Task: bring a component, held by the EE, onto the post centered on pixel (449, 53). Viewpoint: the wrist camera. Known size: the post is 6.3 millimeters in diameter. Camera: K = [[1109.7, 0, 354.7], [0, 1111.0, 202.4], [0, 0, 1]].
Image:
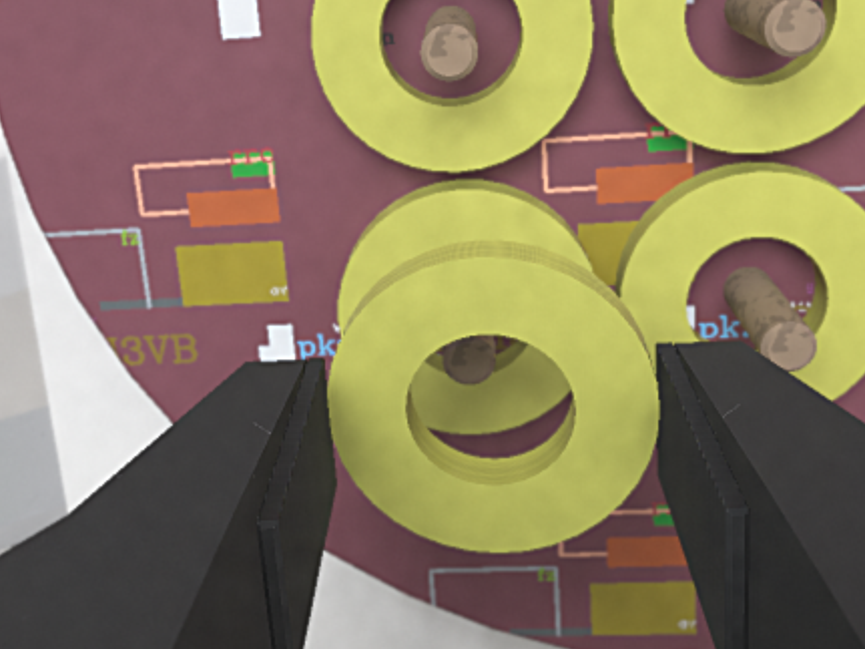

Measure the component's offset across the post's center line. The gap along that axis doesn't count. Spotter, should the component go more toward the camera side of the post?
Yes
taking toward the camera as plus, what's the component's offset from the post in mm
-35.0 mm
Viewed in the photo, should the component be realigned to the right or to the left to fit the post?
Left
